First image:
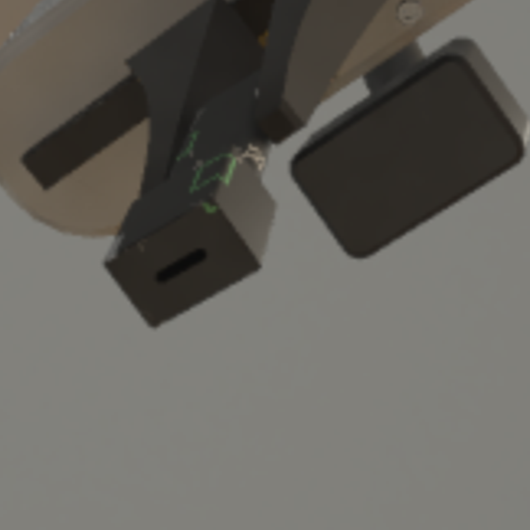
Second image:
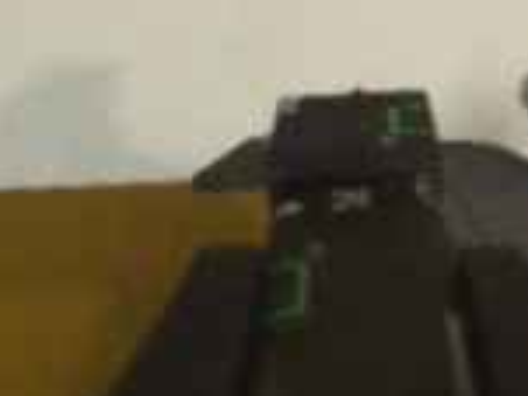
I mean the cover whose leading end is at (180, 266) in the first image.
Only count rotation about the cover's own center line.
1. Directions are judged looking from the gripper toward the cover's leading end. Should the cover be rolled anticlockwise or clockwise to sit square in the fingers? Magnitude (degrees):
clockwise, 3°

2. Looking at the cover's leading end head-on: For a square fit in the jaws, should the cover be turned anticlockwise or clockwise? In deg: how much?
anticlockwise, 3°

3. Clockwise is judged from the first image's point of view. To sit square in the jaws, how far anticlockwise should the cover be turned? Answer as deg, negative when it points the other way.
3
